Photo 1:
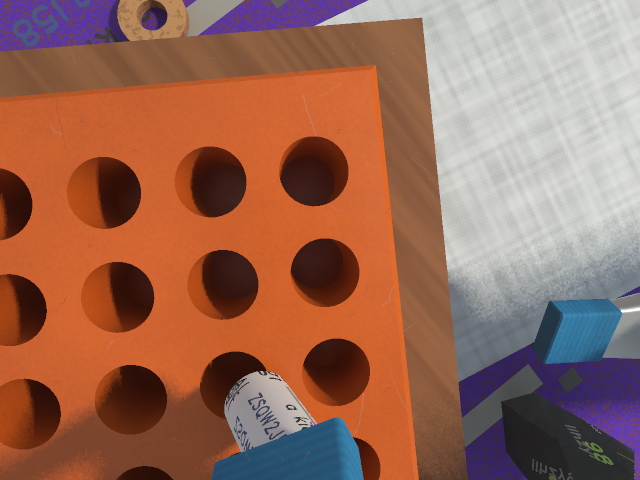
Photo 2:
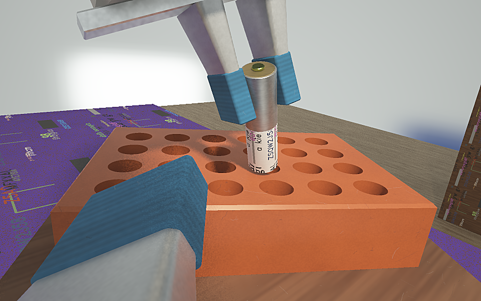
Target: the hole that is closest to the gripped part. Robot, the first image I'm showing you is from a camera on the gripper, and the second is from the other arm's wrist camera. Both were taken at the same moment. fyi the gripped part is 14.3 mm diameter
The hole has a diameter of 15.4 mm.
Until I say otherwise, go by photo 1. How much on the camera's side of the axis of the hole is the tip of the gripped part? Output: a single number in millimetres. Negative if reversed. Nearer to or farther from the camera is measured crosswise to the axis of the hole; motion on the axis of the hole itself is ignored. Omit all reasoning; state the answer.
-0.8
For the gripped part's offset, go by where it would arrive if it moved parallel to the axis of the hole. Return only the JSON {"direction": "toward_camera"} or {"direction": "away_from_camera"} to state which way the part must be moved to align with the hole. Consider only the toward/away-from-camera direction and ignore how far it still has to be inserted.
{"direction": "toward_camera"}
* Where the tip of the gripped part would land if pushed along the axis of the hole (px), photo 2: (262, 171)
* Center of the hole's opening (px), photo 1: (235, 385)
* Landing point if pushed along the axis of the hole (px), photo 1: (258, 394)
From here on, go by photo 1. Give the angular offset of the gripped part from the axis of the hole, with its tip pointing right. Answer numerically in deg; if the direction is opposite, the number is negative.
-22
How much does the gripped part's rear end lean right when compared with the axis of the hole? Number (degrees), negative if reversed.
22
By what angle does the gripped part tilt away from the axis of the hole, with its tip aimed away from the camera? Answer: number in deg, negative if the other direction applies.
-5
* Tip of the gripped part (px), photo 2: (262, 163)
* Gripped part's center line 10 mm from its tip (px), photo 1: (272, 427)
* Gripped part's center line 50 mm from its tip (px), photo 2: (258, 68)
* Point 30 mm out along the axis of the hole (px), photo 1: (214, 451)
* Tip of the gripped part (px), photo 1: (257, 401)
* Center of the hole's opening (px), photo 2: (265, 167)
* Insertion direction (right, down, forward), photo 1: [-0.07, -0.03, 1.00]
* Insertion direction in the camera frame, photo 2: [-0.08, 0.94, 0.34]
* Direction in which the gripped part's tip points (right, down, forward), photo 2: [0.08, 0.75, 0.65]
